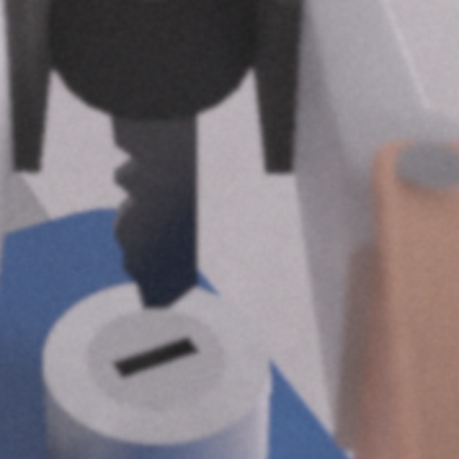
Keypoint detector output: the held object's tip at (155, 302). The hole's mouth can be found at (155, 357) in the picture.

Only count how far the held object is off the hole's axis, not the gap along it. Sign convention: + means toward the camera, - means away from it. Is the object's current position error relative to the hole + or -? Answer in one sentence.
The error is +.
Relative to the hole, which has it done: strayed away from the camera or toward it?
toward
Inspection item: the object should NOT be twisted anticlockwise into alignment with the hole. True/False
False
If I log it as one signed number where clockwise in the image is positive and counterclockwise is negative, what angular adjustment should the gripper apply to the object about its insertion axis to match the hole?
-26°
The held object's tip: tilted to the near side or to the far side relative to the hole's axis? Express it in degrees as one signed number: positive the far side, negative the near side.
0
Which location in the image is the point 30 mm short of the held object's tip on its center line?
(152, 41)
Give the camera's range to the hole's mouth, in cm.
15.2 cm
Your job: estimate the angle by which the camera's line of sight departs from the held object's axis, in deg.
48°
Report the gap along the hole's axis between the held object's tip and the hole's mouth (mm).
8.6 mm
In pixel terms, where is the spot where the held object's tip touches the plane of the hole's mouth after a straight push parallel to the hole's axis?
(156, 367)
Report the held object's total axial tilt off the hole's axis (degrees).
0°
